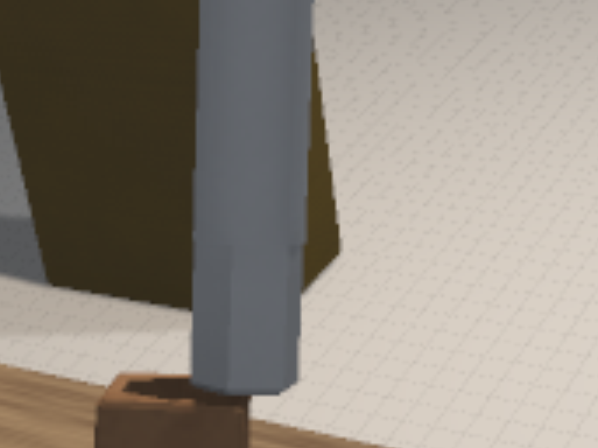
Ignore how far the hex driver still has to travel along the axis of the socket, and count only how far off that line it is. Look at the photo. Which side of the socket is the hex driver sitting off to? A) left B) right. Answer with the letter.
B

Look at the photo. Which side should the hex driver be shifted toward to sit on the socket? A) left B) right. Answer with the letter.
A
